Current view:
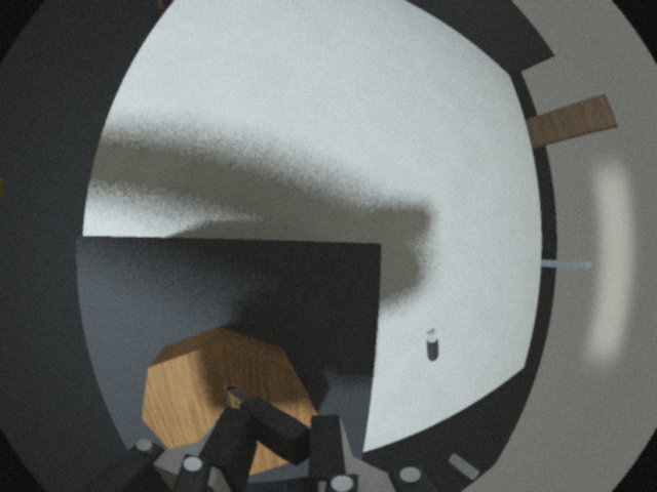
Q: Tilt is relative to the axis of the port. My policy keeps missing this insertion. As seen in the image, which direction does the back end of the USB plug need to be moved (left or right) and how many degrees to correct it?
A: Left, 31.2 degrees
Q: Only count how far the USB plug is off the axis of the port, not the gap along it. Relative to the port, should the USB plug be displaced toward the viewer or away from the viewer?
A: Away from the viewer
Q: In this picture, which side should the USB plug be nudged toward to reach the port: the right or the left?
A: It should be nudged toward the left.
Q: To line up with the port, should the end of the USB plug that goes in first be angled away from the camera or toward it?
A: toward
